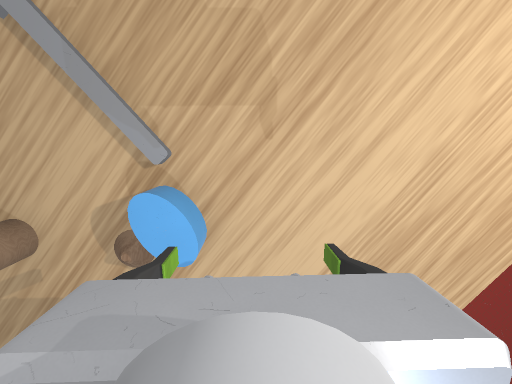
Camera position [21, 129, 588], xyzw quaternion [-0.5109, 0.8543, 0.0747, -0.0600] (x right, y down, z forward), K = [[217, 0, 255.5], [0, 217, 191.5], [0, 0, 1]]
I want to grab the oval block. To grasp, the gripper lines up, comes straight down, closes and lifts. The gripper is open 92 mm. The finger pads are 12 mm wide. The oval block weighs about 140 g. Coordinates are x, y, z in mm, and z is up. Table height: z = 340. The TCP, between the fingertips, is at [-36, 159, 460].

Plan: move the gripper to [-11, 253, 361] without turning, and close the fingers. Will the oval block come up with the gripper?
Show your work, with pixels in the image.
Open fingertips: [121, 232] and [206, 231]
Their height above the table: 21 mm
Way in: clear.
The fingers overlap it by 22 mm from their tips.
Width at the pads: 57 mm
Once gripped, the pads press on it about 15° from head-on.
Weight: about 140 g
Center of mass: [171, 223], 10 mm horizontally from the middle of where it's gripped
The pads can hold that.
Answer: Yes.
